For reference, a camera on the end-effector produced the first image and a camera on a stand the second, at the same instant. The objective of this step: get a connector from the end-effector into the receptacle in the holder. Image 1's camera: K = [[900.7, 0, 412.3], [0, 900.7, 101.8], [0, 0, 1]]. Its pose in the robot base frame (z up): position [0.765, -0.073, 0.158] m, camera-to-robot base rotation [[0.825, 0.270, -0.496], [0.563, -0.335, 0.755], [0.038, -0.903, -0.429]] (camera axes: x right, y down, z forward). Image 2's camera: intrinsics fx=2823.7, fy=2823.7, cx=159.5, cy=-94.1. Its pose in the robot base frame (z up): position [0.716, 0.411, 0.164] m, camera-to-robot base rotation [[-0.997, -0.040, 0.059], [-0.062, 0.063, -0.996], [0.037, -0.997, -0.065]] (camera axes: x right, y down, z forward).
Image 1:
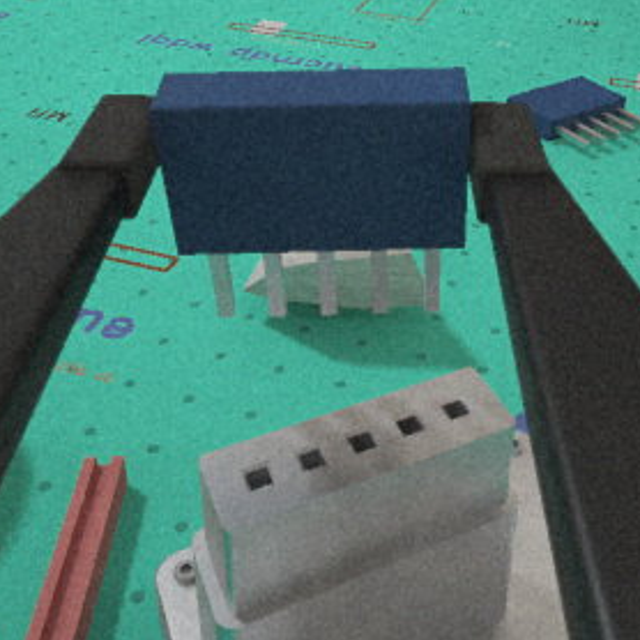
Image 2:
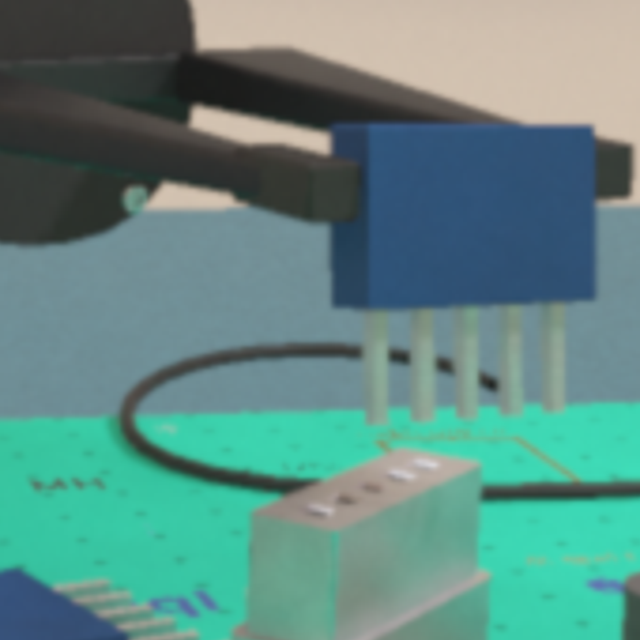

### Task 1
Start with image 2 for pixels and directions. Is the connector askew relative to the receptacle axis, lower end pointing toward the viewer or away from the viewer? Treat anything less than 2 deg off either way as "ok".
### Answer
toward
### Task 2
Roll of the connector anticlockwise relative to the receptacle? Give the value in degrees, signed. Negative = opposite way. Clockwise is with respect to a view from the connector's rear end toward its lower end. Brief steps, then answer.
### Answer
Across its lower end, its midline runs from (369, 425) to (559, 411)
Matched to the receptacle, that would run from (410, 429) to (519, 407)
So it's rolled about 25° clockwise
Final answer: -25
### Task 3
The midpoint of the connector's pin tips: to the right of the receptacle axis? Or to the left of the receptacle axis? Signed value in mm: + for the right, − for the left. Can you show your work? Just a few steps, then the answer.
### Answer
Lower end at (466, 418), receptacle at (370, 487)
Gap along the axis ≈ 12.8 mm
Pushed straight in, it lands at (462, 507)
Its miss has a component of 93.1 px to the right
Scale that way ≈ 7.02 px/mm
Offset = 93.1 / 7.02 = 13.3 mm
Final answer: 13.3
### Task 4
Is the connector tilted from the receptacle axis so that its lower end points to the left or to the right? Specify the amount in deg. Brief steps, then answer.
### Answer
Lower end at (466, 418)
30 mm back along its center line: (465, 204)
If it were straight, that would be at (476, 208)
The difference has a component of 10.6 px to the left
At about 7.12 px/mm, that's 10.6 / 7.12 = 1.5 mm
Its rear end leans asin(1.5 / 30) = 3° that way, so its lower end points to the right
Final answer: right, 3 deg
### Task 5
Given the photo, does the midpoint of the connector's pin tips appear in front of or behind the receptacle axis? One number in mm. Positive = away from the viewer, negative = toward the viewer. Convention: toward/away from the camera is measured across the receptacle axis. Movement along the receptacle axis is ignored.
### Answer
-7.8
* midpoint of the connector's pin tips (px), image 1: (329, 309)
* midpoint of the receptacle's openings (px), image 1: (362, 439)
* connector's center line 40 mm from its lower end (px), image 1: (313, 95)
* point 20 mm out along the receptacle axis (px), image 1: (364, 333)
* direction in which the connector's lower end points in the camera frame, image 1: [0.00, 0.84, 0.55]
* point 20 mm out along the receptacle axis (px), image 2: (376, 350)
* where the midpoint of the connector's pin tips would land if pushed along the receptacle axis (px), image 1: (329, 372)
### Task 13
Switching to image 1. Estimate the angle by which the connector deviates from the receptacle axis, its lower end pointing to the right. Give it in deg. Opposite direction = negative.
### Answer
3
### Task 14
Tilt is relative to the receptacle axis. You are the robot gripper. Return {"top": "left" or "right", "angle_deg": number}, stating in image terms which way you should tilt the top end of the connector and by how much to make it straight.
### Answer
{"top": "right", "angle_deg": 3}
